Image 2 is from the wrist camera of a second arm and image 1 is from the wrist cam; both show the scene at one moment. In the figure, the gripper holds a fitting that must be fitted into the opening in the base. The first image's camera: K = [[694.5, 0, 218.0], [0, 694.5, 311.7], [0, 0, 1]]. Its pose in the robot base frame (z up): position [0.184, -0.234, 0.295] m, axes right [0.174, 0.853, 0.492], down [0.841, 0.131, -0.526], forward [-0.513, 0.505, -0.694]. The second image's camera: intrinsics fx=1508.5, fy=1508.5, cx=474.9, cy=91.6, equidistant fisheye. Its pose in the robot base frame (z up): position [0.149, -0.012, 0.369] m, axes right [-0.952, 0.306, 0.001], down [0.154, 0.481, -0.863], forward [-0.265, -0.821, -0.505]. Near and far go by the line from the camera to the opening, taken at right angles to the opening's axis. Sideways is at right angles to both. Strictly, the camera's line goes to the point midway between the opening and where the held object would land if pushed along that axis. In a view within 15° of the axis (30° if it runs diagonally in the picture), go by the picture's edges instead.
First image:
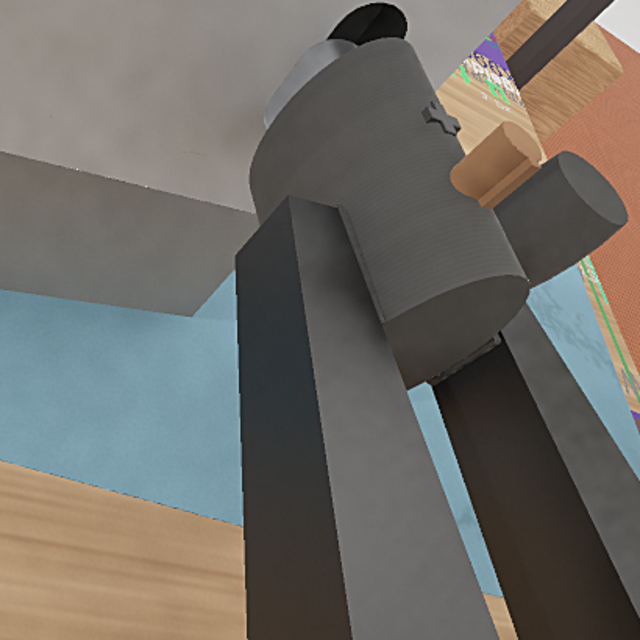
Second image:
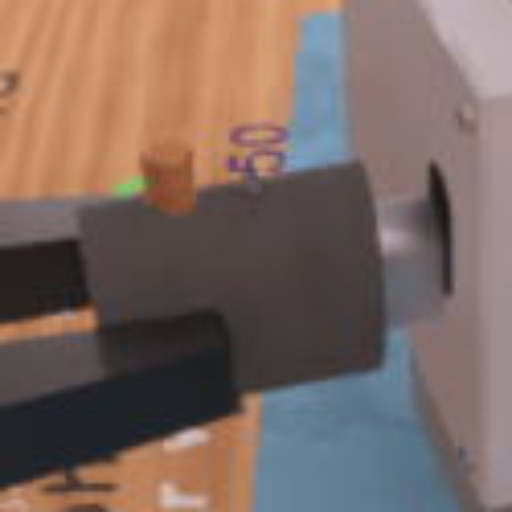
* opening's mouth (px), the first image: (349, 61)
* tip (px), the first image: (311, 88)
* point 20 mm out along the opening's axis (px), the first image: (389, 159)
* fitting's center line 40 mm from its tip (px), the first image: (390, 306)
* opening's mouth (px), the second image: (440, 229)
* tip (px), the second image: (434, 256)
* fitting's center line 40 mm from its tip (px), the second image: (145, 308)
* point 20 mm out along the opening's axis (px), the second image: (293, 256)
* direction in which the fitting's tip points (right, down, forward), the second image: [0.95, -0.15, 0.26]
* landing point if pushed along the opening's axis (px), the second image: (435, 256)
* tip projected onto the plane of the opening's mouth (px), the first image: (311, 87)
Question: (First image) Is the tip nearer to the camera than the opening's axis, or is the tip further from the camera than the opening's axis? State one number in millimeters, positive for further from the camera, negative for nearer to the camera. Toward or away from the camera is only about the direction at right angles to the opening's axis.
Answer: +2
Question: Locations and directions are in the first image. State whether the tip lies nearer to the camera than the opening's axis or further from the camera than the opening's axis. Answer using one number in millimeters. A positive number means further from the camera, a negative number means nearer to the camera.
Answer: +2
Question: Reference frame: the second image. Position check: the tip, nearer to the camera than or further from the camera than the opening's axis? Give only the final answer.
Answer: further
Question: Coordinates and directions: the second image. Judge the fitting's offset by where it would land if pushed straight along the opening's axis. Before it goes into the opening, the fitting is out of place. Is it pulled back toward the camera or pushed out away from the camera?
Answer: Pushed out
